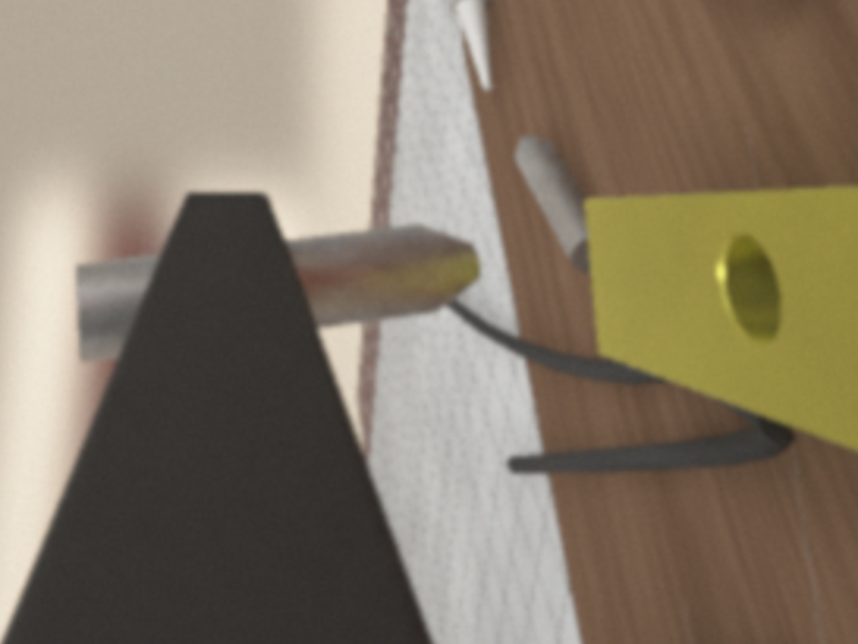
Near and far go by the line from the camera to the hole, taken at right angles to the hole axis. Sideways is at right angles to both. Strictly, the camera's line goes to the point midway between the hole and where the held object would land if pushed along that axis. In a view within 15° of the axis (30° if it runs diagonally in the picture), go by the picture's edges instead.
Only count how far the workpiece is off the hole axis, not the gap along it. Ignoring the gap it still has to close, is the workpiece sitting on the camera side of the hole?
No

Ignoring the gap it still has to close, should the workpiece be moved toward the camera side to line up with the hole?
Yes

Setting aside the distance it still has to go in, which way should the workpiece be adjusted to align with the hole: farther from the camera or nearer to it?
Nearer

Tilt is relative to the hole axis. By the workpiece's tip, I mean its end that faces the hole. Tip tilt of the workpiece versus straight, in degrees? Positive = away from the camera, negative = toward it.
+9°

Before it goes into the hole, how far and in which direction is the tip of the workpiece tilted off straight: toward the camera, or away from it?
9° away from the camera

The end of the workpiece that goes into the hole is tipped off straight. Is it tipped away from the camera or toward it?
away

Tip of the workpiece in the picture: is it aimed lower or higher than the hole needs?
higher

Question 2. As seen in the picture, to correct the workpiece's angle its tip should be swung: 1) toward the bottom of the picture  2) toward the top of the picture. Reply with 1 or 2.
1

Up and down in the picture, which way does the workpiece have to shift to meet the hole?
Down

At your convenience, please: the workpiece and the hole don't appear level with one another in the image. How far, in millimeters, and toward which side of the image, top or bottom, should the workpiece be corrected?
Toward the bottom, 2.6 mm
